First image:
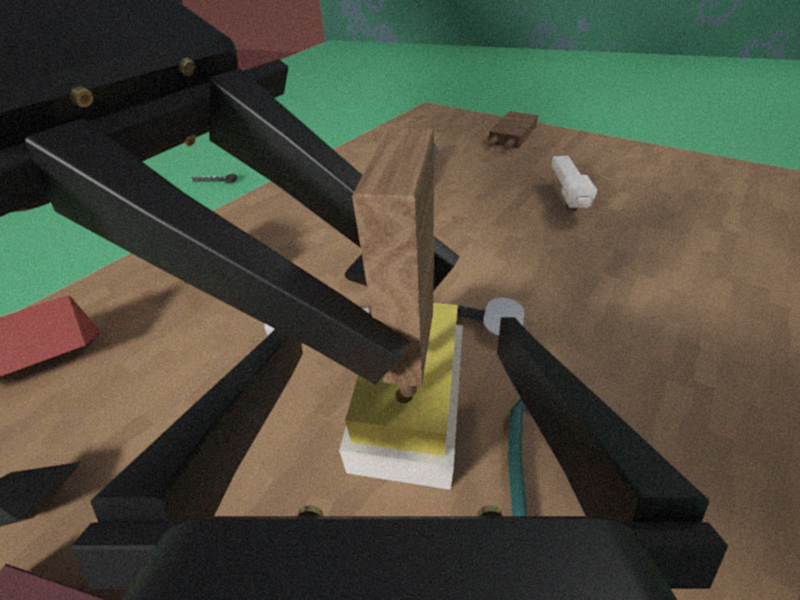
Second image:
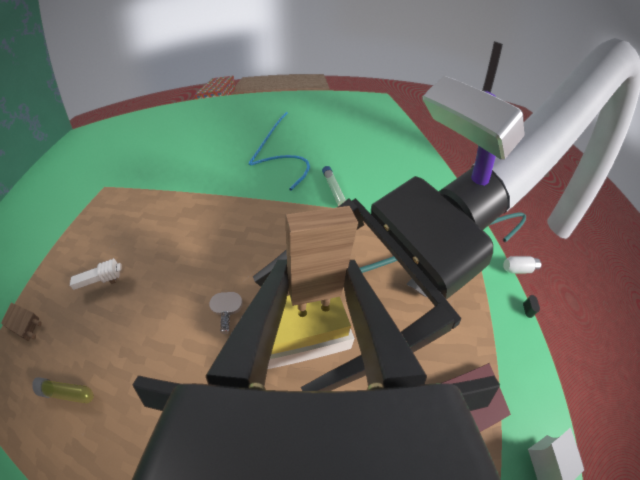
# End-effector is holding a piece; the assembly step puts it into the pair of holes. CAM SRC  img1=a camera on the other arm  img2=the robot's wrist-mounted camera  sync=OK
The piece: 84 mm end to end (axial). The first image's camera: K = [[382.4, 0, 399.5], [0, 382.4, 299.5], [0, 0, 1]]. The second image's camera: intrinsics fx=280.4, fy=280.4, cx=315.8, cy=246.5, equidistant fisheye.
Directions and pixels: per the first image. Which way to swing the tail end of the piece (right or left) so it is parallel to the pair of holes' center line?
right
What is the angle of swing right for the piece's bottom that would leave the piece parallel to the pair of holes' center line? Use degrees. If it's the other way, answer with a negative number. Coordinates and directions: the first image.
-2
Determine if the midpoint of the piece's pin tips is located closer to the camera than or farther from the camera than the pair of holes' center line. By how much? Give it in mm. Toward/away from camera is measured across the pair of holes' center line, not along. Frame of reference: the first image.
0.4 mm closer
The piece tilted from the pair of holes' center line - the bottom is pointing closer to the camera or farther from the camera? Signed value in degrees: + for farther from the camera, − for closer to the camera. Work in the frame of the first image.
2
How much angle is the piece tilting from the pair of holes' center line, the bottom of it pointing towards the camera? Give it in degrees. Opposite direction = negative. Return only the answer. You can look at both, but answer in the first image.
-2
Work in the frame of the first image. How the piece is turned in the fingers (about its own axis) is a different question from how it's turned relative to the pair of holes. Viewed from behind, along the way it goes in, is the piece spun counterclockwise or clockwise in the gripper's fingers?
counterclockwise
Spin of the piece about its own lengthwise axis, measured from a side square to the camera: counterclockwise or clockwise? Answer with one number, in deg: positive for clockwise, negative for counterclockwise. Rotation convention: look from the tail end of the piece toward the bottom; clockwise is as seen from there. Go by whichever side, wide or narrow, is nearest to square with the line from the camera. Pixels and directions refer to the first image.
12
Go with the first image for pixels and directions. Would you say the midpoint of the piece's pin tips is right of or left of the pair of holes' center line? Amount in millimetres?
1.9 mm right
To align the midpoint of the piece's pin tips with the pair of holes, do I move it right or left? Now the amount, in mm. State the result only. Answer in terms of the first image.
1.9 mm left
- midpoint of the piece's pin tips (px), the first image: (412, 370)
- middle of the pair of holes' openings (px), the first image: (407, 376)
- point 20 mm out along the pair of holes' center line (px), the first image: (406, 343)
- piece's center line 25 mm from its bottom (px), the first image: (409, 327)
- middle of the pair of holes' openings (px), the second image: (314, 310)
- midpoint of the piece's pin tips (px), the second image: (313, 305)
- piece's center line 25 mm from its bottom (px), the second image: (315, 286)
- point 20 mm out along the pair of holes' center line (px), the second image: (314, 295)
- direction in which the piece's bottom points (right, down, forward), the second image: [-0.05, 0.66, 0.75]
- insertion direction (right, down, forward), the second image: [-0.02, 0.67, 0.74]
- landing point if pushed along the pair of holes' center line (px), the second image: (313, 308)
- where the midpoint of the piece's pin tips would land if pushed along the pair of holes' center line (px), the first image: (412, 376)
